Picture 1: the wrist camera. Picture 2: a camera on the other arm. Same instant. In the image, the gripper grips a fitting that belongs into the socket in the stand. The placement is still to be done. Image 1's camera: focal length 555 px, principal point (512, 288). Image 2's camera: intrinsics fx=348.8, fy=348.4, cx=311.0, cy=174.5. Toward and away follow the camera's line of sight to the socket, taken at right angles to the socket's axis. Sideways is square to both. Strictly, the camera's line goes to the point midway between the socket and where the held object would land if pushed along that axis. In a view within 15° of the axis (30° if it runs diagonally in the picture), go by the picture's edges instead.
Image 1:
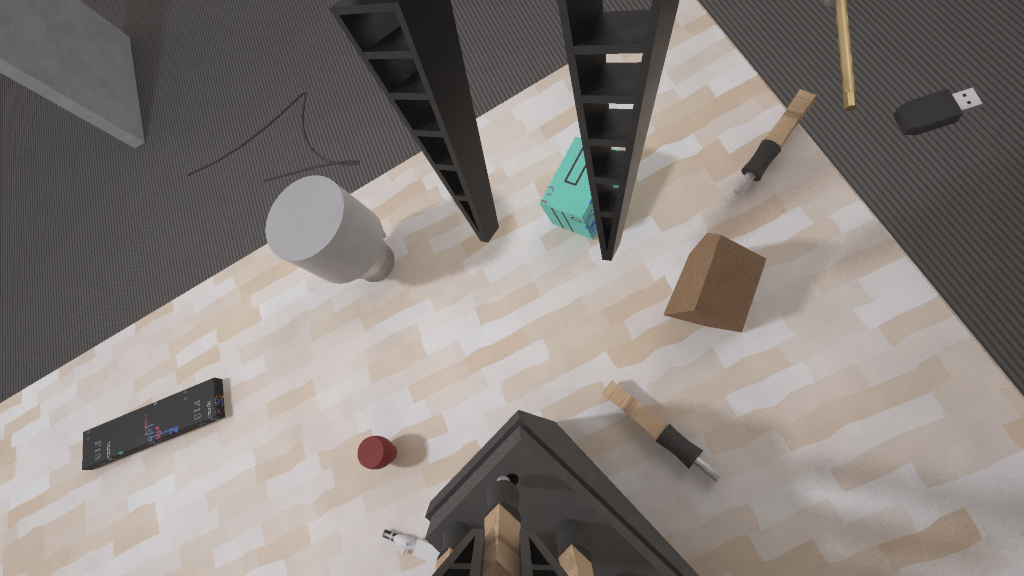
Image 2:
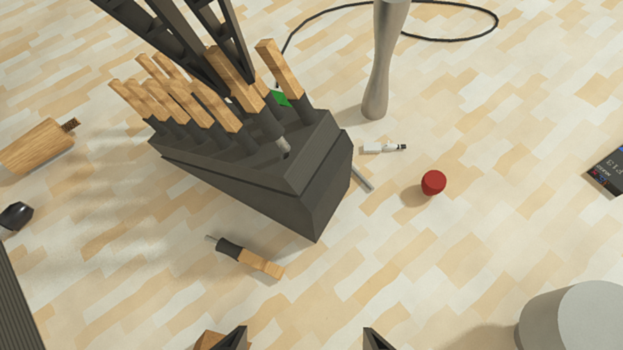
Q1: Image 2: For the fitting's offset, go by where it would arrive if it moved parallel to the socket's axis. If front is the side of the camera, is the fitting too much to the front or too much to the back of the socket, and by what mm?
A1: Too much to the front, 2 mm.

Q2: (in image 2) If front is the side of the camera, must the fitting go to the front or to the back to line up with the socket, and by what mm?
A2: To the back, 2 mm.

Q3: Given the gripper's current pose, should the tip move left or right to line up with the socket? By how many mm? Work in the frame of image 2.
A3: Left, 3 mm

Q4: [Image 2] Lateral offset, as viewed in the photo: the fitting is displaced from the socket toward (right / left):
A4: Right

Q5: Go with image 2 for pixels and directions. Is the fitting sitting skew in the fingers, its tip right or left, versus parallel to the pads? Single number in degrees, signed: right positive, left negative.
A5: 0

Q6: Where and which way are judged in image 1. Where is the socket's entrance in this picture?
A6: (512, 480)

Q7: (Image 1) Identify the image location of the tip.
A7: (503, 482)

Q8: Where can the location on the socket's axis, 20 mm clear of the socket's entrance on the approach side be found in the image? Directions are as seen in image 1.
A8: (512, 499)

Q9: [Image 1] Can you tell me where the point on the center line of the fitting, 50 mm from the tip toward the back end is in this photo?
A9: (502, 538)

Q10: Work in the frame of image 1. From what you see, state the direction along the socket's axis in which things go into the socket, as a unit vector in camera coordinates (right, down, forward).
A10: [-0.01, -0.02, 1.00]

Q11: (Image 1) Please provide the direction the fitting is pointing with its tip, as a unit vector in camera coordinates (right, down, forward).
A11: [-0.01, -0.02, 1.00]

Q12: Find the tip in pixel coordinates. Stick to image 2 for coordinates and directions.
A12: (286, 149)

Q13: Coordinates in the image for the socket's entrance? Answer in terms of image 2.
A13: (285, 155)

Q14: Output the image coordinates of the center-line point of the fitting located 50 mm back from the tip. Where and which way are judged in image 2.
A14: (242, 90)

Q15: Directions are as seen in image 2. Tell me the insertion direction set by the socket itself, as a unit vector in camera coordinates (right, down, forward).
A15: [0.44, 0.60, 0.67]

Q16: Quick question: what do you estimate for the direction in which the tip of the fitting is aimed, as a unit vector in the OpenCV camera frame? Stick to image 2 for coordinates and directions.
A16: [0.44, 0.60, 0.67]

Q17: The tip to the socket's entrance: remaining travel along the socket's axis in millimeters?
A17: 5 mm

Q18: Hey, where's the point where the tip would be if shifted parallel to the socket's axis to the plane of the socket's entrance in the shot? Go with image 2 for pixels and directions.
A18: (290, 154)

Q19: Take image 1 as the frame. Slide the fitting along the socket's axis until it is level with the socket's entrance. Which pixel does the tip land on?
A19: (503, 478)
